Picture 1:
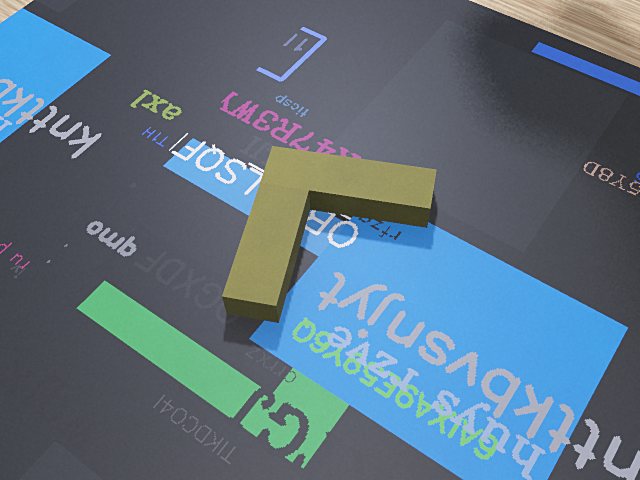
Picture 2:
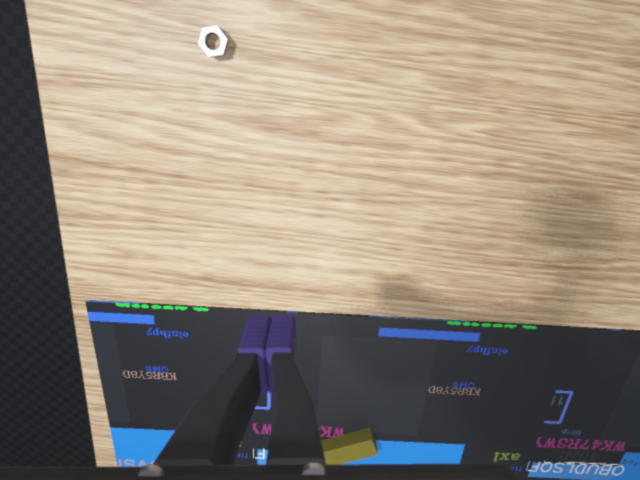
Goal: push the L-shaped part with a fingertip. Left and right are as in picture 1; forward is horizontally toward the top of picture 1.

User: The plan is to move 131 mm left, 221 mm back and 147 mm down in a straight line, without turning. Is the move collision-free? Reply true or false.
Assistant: false
